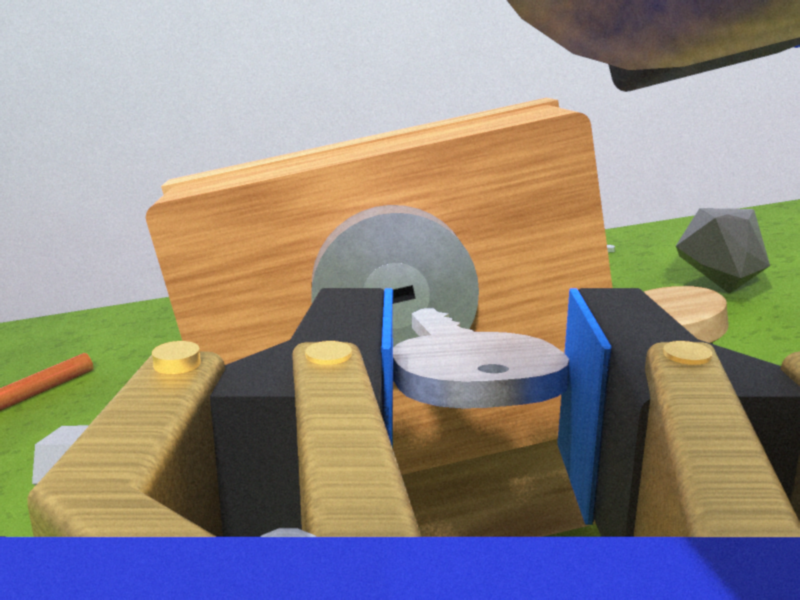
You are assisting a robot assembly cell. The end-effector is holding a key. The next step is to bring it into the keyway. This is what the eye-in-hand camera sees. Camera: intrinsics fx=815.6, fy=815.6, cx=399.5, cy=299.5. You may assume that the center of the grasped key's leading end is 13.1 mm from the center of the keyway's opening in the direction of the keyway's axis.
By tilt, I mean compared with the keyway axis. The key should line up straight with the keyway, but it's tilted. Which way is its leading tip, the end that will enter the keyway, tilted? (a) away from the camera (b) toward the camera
a
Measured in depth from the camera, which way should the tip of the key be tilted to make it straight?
Toward the camera
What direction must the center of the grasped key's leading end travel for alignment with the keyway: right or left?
Left
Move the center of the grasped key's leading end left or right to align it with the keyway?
Left
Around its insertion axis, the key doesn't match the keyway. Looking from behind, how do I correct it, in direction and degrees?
Counter-clockwise by 11.4°
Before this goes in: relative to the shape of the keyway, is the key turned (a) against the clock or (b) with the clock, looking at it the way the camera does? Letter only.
b
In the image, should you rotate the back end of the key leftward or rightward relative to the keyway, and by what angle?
Leftward, 6.9°
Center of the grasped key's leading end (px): (427,315)
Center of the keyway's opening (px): (395,295)
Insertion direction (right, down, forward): [-0.09, -0.29, 0.95]
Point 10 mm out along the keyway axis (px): (400,312)
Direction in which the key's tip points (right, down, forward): [-0.19, -0.21, 0.96]
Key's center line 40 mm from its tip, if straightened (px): (467,413)
